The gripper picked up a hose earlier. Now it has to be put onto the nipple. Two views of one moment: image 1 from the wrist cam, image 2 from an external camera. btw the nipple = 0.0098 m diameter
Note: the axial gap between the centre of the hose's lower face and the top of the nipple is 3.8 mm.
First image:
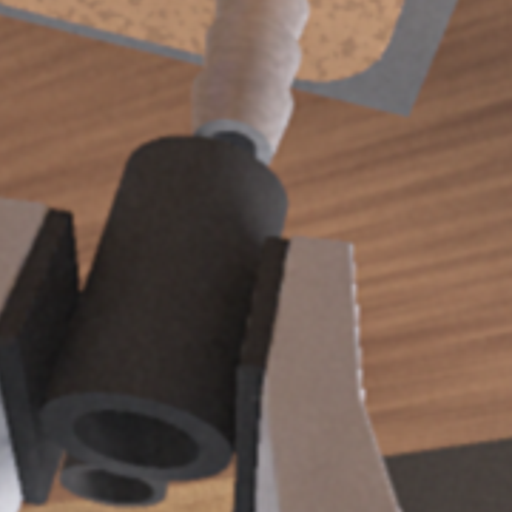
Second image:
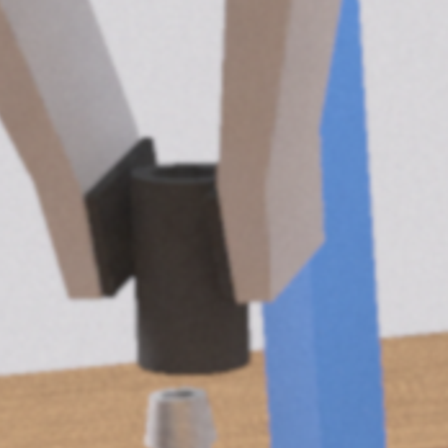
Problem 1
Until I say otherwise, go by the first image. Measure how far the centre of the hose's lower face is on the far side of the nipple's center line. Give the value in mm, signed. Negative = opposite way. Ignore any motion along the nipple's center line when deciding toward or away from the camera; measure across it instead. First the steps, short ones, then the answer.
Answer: The first image: leading end at (207, 189), nipple at (232, 148)
The second image: leading end at (193, 363), nipple at (178, 394)
Let g be the gap along the axis, d the offset away from the first image's camera, and s the offset to the right in the first image
s ≈ -1.4 mm
In the first image it looks 4.3 mm out along the axis: 0.76 g + 0.65 d + 0.01 s = 4.3
In the second image it looks 3.9 mm out along the axis: 0.98 g + 0.18 d + 0.12 s = 3.9
Solving: g = 3.7 mm, d = 2.3 mm
Answer: +2.3
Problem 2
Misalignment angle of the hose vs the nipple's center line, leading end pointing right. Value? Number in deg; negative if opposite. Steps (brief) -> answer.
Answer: Leading end at (207, 189)
20 mm back along its center line: (155, 373)
If it were straight, that would be at (166, 374)
The difference has a component of 10.9 px left
At about 12.3 px/mm, that's 10.9 / 12.3 = 0.9 mm
Its back end leans asin(0.9 / 20) = 3° that way, so its leading end points right
Answer: +3
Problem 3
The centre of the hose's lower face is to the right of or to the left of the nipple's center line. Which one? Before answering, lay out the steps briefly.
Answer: Leading end at (207, 189), nipple at (232, 148)
Gap along the axis ≈ 3.8 mm
Pushed straight on, it lands at (214, 159)
Its miss has a component of 15.4 px left
Scale that way ≈ 10.72 px/mm
Offset = 15.4 / 10.72 = 1.4 mm
Answer: left
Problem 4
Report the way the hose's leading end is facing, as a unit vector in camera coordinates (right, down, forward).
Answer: [0.11, -0.83, 0.55]
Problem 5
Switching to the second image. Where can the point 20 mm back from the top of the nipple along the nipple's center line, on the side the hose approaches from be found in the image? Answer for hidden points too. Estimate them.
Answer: (167, 248)
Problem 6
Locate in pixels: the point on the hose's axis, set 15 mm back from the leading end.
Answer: (190, 254)
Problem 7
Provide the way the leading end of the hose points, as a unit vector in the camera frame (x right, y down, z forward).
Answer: [0.03, 0.97, 0.24]
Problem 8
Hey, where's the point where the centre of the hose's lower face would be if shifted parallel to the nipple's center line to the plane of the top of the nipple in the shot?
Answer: (195, 391)
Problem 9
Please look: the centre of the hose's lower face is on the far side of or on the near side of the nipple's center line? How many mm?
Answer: 1.0 mm to the far side
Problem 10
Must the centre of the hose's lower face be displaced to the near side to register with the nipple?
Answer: yes
